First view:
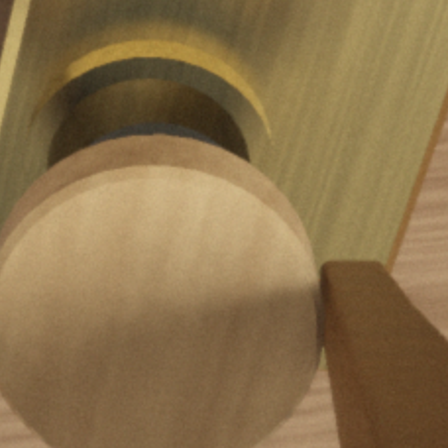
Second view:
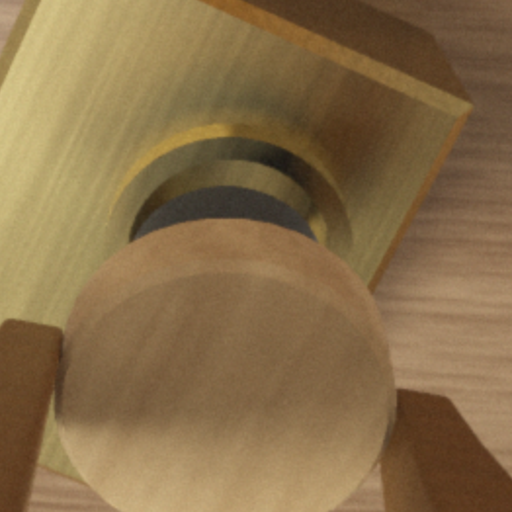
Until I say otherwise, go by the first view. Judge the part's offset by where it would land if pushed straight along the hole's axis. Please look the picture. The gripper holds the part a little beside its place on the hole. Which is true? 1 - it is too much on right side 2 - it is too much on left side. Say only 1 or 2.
1
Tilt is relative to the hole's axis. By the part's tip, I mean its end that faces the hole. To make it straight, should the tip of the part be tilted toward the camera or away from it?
The tip should be tilted 7° toward the camera.
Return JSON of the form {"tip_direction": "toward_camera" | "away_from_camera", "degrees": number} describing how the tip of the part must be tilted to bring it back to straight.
{"tip_direction": "toward_camera", "degrees": 7}
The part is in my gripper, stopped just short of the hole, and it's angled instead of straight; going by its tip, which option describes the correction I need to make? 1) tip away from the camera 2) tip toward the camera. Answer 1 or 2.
2
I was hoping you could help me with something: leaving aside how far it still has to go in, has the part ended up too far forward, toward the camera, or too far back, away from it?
back
